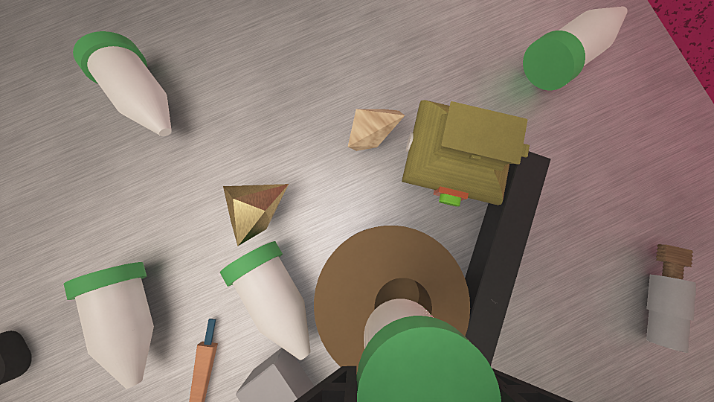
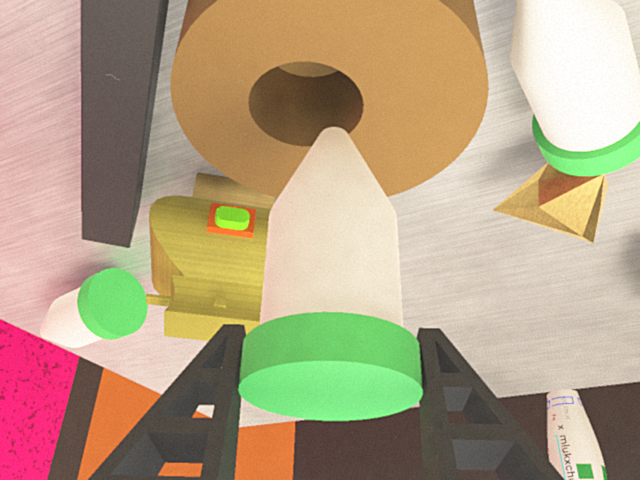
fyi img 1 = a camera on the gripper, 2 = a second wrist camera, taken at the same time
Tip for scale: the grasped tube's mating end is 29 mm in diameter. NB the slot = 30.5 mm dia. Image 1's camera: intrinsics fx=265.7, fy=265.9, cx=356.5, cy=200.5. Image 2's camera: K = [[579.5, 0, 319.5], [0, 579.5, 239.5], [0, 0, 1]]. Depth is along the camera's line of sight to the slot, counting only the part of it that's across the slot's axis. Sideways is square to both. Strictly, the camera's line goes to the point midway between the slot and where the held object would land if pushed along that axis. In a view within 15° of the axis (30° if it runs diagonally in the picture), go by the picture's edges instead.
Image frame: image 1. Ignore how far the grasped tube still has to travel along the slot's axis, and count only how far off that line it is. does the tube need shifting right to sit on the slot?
yes
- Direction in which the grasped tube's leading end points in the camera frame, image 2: [0.02, -0.84, 0.54]
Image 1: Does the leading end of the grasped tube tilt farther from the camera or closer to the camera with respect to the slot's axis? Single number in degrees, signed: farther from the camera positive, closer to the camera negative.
0.0
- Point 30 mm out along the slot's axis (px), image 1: (415, 327)
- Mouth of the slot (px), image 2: (306, 107)
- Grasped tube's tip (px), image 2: (334, 137)
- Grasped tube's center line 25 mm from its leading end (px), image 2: (332, 218)
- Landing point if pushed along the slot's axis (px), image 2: (334, 104)
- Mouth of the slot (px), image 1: (403, 307)
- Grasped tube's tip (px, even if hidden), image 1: (391, 316)
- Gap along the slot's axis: 11.4 mm
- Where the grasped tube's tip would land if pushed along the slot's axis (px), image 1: (389, 309)
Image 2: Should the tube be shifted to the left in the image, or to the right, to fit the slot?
It should be shifted to the left.
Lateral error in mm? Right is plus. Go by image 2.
7.5 mm
